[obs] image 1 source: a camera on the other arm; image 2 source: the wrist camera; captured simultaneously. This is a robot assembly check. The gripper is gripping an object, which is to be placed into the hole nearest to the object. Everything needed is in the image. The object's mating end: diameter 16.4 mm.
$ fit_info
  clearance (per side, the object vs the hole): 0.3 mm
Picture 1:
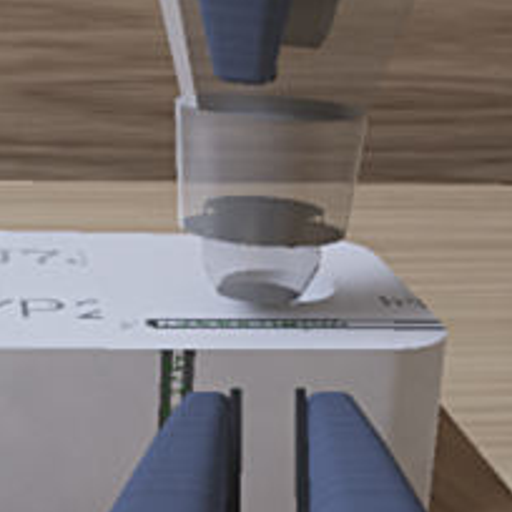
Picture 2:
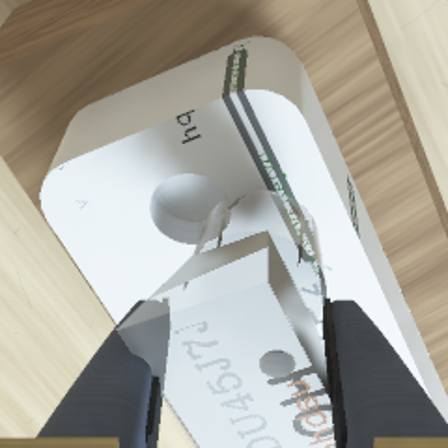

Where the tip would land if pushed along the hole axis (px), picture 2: (263, 209)
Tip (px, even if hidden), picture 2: (263, 216)
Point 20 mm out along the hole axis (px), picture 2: (181, 265)
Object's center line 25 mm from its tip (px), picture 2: (255, 290)

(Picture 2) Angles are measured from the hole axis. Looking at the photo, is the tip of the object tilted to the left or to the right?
To the right.
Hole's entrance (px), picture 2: (190, 210)

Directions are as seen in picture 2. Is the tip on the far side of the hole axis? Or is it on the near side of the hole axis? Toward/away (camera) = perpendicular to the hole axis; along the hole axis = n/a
Near side
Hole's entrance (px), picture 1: (277, 285)
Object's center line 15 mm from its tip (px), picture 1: (266, 184)
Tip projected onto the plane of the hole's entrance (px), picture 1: (256, 313)

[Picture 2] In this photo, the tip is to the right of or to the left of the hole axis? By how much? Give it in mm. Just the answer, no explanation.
Right, 14.9 mm
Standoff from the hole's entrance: 3.0 mm
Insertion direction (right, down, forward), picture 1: [-0.07, 0.95, 0.31]
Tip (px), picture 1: (258, 292)
